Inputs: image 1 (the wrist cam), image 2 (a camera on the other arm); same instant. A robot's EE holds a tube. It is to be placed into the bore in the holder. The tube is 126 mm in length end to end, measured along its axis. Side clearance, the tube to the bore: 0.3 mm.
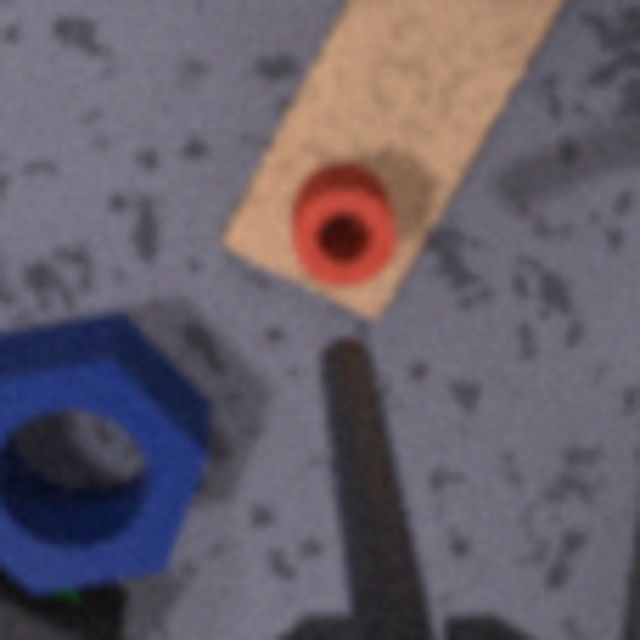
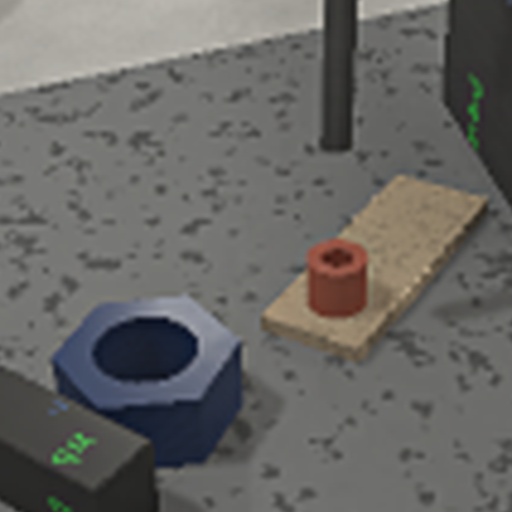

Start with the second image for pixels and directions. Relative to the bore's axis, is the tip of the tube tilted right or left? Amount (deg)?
left, 1°
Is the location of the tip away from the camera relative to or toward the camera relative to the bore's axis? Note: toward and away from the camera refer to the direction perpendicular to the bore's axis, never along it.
toward
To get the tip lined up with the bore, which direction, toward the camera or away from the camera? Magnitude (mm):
away, 5 mm
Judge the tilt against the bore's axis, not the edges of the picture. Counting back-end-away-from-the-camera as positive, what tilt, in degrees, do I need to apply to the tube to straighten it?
-7 degrees
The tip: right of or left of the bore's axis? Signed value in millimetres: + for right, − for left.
-1
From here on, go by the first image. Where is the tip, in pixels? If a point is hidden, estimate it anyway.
x=346, y=362
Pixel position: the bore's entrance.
x=344, y=238
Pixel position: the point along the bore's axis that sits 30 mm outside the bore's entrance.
x=350, y=315
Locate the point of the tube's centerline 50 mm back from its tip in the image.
x=371, y=503
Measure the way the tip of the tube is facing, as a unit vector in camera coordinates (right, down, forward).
[-0.02, -0.30, 0.95]
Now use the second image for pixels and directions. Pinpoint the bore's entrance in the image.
x=337, y=256
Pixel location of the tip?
x=335, y=147
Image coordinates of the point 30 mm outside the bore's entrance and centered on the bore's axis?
x=338, y=151
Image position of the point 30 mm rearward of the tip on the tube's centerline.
x=340, y=17
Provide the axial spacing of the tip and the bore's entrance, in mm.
34 mm
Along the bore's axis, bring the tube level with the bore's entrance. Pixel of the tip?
x=334, y=268
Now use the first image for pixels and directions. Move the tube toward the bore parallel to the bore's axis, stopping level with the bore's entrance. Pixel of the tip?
x=340, y=271
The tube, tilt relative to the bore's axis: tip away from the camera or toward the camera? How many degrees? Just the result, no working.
away, 7°
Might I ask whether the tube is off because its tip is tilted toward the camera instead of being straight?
No
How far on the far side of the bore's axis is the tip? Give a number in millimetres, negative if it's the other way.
5
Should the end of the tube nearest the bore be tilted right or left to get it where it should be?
right
